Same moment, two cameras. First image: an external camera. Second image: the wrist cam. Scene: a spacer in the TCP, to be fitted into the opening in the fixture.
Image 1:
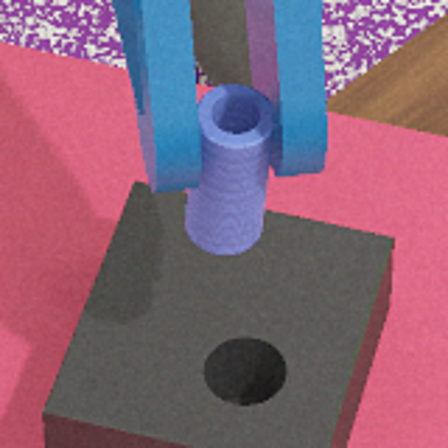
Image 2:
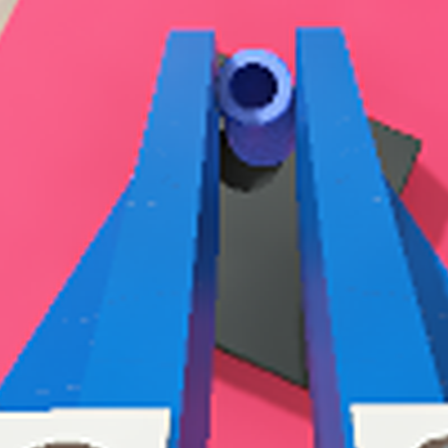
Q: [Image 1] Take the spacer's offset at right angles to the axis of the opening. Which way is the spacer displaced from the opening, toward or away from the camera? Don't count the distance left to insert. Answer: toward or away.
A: away
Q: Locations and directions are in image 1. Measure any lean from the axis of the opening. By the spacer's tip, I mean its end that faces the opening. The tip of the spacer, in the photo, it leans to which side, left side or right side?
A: left
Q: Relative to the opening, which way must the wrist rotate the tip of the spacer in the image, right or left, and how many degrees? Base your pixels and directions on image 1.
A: Right, 3.7 degrees
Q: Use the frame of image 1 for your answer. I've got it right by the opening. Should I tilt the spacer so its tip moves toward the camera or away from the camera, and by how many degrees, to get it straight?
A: Tip toward the camera, 3.3°
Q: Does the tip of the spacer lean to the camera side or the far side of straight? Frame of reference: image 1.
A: It leans to the far side, by 3.3°.
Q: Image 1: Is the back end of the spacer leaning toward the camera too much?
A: Yes
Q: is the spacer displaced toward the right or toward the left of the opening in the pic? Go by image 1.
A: toward the left
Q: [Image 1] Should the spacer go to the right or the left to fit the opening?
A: It should go to the right.
